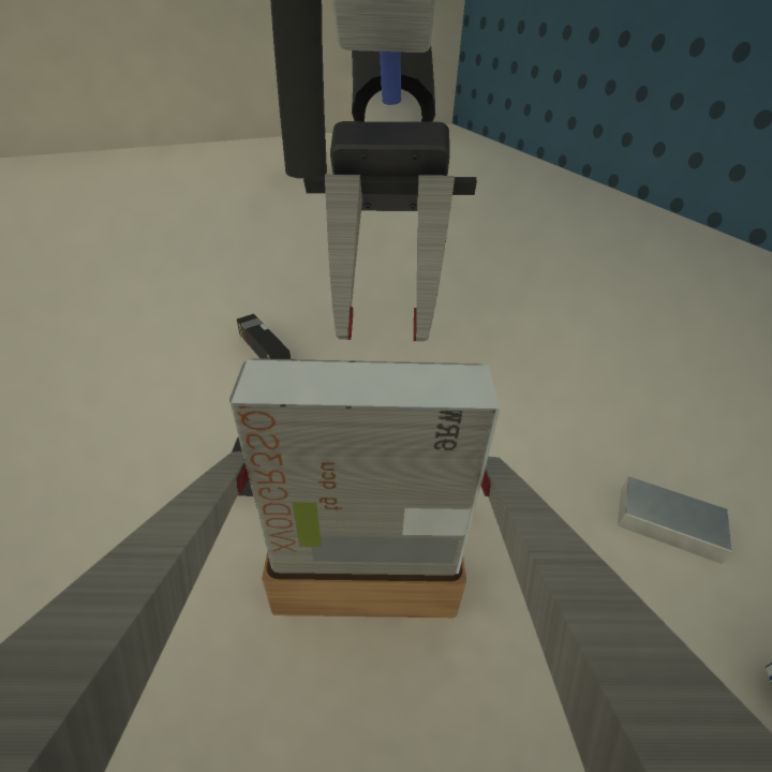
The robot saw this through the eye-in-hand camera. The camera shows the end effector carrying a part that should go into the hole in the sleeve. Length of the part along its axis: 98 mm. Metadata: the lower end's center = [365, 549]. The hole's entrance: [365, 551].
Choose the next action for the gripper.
It's lined up and straight, so push it straight in.
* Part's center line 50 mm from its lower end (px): [365, 479]
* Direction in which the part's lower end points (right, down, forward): [-0.03, 0.76, 0.65]
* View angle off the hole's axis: 30 degrees
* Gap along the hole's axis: 1.2 mm
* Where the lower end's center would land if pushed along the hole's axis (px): [365, 551]
